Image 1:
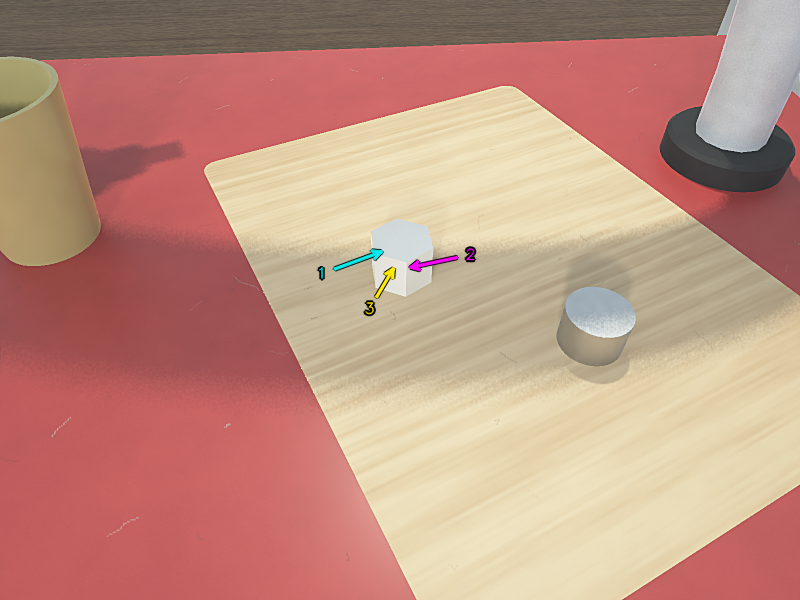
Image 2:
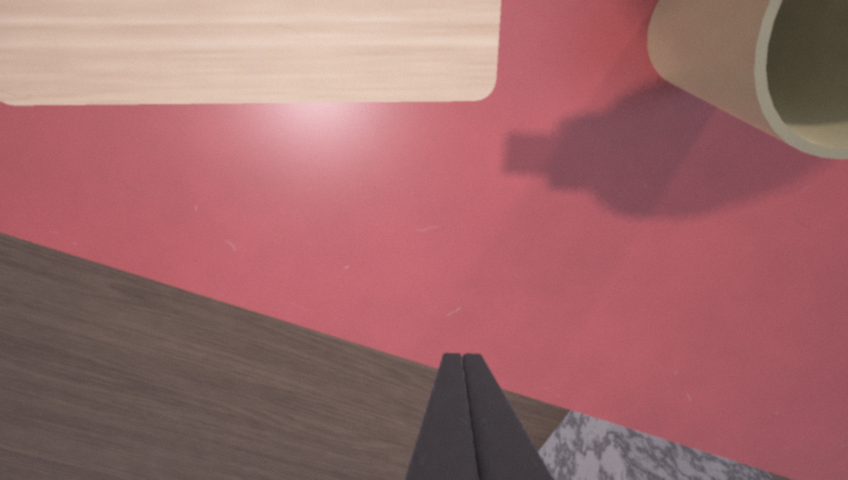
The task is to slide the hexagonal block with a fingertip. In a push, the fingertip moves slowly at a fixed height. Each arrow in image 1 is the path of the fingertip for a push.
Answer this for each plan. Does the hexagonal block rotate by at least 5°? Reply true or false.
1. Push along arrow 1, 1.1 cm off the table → true
